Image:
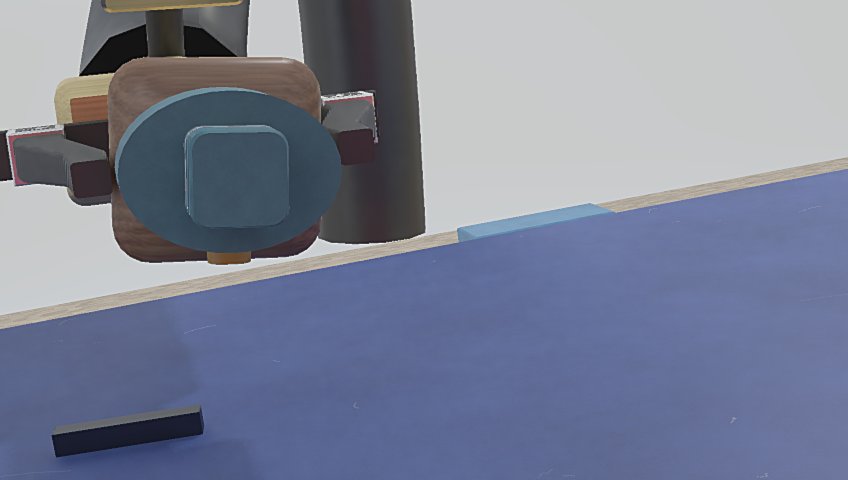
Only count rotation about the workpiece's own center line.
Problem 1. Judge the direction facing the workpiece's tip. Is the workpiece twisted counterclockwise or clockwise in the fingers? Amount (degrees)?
clockwise, 5.6 degrees
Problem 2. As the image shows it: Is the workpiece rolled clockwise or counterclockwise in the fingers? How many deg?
clockwise, 5.6 degrees
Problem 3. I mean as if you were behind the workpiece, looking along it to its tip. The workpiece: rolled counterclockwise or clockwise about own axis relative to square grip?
counterclockwise
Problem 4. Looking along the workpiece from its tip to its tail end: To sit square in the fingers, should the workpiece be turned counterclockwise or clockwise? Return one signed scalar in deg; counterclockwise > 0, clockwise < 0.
+5.6
